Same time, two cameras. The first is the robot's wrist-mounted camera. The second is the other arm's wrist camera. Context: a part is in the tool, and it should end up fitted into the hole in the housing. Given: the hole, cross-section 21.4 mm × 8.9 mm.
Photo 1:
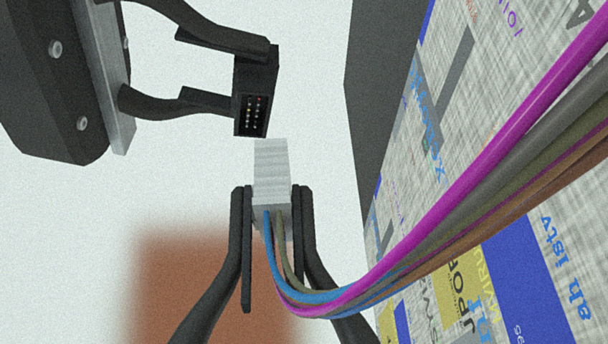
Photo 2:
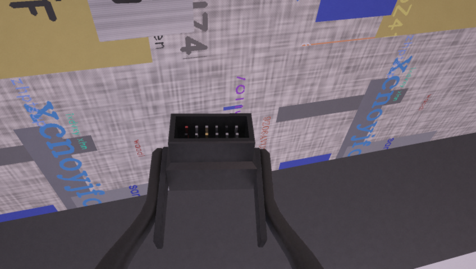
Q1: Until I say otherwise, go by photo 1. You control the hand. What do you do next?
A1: Twist the part 13° clockwise, as seen from its back end. Shift the part 7 mm left and 15 mm to the far side. Then slide it straight in.
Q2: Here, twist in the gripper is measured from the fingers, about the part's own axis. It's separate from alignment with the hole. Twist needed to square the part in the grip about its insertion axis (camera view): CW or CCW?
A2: CW
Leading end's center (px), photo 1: (274, 160)
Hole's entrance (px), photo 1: (252, 116)
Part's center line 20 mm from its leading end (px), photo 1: (275, 224)
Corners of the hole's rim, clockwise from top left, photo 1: (241, 94), (269, 96), (262, 136), (237, 134)
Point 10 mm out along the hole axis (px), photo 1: (252, 139)
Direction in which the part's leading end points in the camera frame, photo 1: [-0.05, -0.84, 0.53]
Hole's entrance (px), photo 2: (211, 126)
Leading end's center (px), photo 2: (146, 28)
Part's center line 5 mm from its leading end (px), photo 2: (143, 7)
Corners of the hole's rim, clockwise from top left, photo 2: (175, 116), (246, 116), (249, 137), (173, 138)
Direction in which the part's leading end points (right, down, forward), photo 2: [-0.05, 0.66, 0.75]
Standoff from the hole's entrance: 29 mm
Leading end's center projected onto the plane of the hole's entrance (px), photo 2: (160, 114)
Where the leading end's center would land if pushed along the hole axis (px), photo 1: (273, 86)
